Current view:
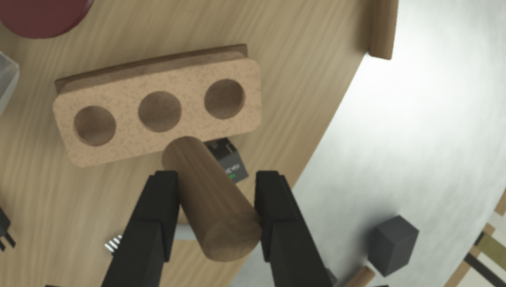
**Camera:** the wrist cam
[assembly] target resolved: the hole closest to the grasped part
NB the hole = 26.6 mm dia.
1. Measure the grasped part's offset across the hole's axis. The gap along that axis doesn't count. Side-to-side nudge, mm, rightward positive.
-4.9 mm
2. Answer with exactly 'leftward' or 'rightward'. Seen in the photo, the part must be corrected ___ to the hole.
leftward
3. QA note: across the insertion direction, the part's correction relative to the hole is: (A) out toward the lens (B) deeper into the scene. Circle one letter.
A
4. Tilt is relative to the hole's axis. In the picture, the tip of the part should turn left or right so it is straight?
right
